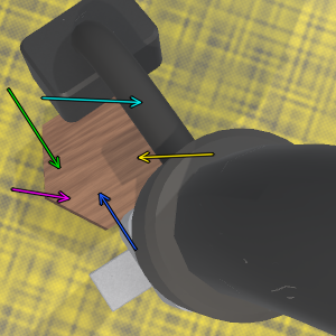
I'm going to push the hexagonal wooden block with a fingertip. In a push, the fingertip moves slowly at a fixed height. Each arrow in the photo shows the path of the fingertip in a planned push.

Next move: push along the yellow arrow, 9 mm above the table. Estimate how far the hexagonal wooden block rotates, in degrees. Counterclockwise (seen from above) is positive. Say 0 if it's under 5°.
0
